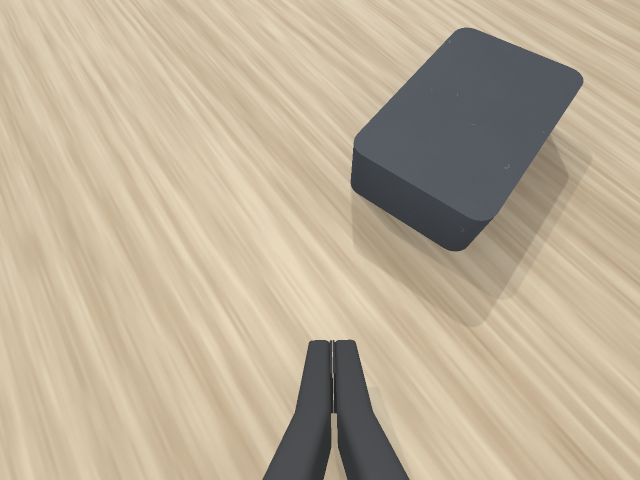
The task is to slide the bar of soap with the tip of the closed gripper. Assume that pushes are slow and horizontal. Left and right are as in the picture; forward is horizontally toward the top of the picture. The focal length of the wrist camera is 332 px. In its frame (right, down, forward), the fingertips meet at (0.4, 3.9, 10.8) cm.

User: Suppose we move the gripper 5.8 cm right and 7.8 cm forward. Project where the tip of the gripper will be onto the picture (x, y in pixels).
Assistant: (469, 161)

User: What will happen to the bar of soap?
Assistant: It slides, and turns counterclockwise by about 15° (seen from above).
